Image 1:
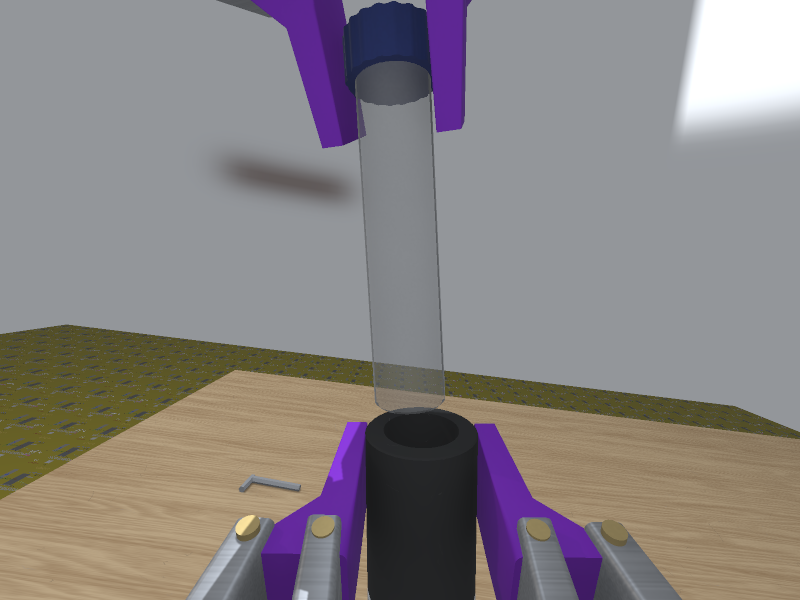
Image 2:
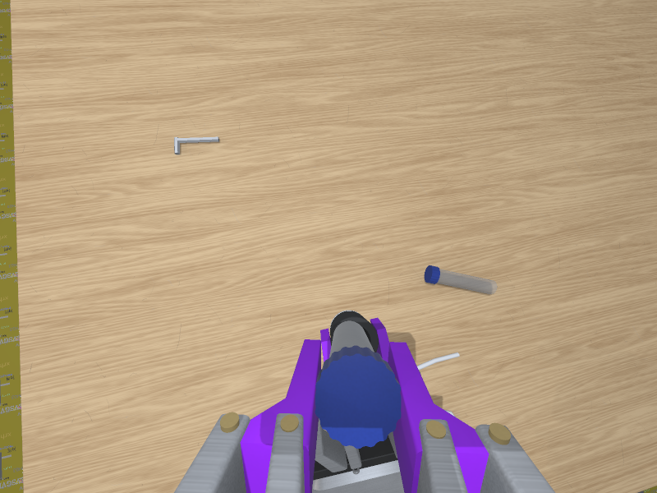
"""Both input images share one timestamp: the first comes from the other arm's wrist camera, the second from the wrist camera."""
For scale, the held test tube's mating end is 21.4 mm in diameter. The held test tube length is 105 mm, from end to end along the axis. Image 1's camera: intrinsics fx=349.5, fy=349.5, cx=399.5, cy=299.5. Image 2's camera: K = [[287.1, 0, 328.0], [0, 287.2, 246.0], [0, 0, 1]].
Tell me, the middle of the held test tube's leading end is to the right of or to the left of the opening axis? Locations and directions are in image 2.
Left
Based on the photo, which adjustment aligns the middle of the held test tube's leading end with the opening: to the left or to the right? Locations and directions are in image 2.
Right
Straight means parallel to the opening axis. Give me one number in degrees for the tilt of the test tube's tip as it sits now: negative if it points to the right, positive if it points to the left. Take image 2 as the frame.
-3°
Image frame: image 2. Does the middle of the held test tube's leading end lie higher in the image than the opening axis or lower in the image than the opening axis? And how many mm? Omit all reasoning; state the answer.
4 mm higher
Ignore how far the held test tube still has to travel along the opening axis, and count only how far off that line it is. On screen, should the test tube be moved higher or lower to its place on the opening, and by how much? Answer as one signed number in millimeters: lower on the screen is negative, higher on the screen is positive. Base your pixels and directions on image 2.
-4 mm
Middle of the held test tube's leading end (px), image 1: x=410, y=401
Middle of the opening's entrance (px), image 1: x=421, y=428
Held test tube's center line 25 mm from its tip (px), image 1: x=405, y=320
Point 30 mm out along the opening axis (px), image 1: x=421, y=327
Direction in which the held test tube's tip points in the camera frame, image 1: [0.05, 0.99, 0.08]
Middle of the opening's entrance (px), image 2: x=354, y=341
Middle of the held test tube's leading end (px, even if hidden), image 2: x=349, y=337
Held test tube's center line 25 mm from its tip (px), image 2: x=350, y=345
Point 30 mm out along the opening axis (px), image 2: x=359, y=351
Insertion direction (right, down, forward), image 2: [0.00, 0.14, 0.99]
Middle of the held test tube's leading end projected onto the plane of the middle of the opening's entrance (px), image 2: x=348, y=335
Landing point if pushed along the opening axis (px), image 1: x=410, y=421
